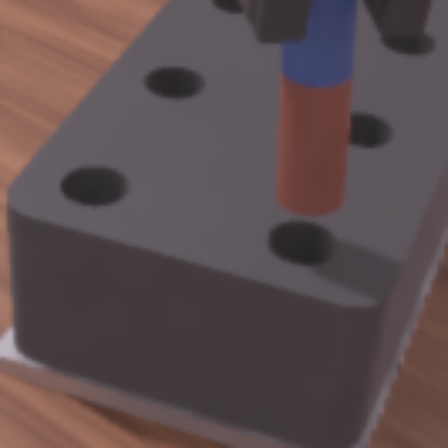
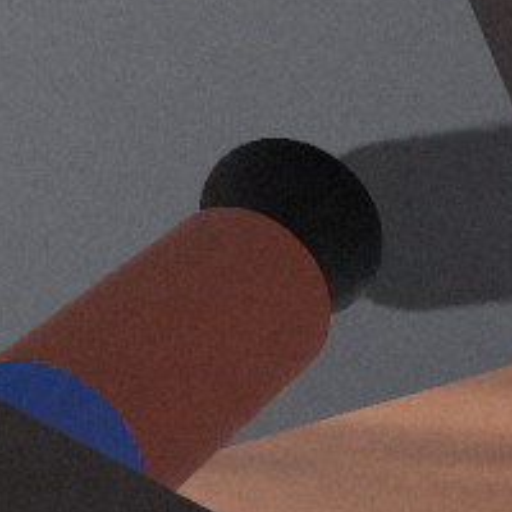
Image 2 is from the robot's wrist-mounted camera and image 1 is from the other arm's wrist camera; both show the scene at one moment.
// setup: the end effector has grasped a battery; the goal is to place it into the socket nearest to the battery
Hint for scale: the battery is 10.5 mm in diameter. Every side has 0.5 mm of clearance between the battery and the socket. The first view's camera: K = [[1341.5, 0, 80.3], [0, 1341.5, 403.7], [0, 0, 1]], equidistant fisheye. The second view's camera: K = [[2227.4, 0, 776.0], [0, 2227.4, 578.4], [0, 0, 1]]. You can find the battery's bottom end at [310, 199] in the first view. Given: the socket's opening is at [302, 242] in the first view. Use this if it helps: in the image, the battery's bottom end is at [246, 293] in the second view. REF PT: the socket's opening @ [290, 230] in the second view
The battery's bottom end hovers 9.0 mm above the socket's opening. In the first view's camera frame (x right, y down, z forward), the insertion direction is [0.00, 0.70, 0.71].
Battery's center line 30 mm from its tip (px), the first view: [318, 21]
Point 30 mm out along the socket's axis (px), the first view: [323, 80]
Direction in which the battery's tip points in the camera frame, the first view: [0.05, 0.75, 0.66]
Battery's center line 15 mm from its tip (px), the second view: [117, 400]
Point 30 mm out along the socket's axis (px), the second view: [78, 451]
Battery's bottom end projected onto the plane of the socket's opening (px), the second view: [300, 236]
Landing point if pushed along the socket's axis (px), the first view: [304, 245]
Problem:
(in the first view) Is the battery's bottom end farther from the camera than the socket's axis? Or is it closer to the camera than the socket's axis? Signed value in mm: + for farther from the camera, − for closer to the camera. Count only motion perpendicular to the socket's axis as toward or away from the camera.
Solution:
-1
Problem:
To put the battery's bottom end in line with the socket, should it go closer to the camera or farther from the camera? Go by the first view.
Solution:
Farther
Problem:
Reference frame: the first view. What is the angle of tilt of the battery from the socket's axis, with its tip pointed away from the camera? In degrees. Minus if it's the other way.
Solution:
-3.2
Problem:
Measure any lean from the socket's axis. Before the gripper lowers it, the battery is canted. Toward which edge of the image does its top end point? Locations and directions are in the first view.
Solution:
Left
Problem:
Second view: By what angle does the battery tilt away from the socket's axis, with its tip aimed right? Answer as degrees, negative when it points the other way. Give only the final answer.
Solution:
+4.7
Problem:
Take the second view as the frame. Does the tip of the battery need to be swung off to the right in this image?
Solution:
No.
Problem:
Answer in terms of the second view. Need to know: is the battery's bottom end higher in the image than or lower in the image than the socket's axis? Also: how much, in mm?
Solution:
0 mm
